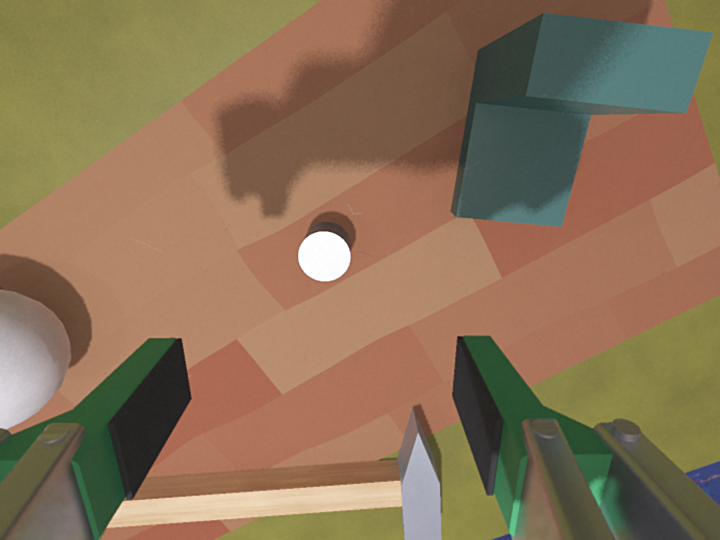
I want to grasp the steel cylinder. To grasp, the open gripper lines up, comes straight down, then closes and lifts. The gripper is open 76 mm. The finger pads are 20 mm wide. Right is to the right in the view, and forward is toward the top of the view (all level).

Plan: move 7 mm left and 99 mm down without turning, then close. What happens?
It's held firmly, and lifts cleanly.
